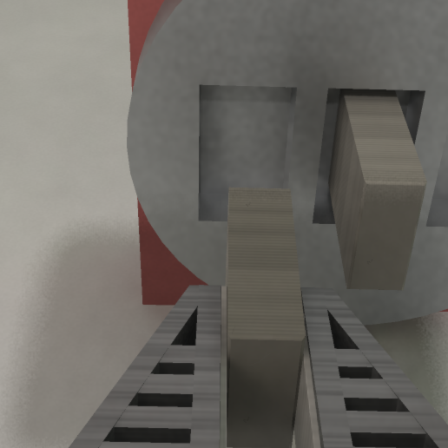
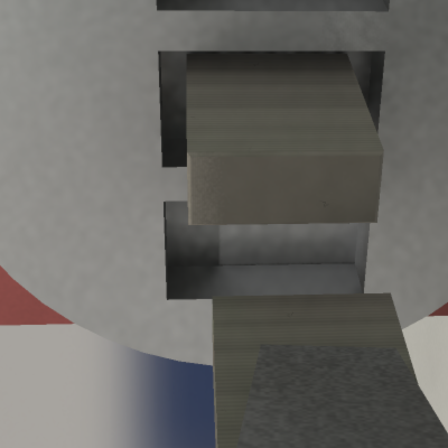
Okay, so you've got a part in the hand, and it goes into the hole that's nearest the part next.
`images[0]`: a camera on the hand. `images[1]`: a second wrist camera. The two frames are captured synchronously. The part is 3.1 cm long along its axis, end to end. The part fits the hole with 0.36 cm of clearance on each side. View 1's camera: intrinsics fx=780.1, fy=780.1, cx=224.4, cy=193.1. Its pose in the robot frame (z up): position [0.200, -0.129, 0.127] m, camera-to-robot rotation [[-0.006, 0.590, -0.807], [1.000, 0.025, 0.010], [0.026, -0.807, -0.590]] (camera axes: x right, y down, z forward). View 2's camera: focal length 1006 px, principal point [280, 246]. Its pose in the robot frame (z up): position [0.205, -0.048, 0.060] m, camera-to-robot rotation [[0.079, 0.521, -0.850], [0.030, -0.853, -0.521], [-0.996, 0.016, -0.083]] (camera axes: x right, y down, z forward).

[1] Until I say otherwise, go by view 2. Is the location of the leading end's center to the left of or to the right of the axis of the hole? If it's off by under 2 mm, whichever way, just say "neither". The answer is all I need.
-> right
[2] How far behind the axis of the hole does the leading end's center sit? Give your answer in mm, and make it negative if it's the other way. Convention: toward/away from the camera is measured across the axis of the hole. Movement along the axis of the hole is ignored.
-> -1.2
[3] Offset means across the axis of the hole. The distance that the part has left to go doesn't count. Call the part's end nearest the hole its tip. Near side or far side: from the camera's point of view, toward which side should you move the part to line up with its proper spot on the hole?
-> Far side
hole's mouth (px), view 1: [244, 158]
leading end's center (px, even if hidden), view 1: [255, 242]
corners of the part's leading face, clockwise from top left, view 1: [231, 187], [287, 189], [278, 291], [227, 290]
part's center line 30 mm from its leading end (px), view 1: [261, 389]
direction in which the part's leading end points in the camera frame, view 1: [0.01, -0.59, 0.81]
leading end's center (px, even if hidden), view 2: [300, 323]
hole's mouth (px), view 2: [267, 250]
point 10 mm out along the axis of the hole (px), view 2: [272, 289]
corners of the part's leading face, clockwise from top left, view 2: [215, 297], [386, 293], [380, 348], [215, 352]
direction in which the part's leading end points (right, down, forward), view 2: [-0.08, -0.52, 0.85]
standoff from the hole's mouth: 20.3 mm
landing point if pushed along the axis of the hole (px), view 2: [286, 240]
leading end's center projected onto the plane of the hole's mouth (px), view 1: [253, 170]
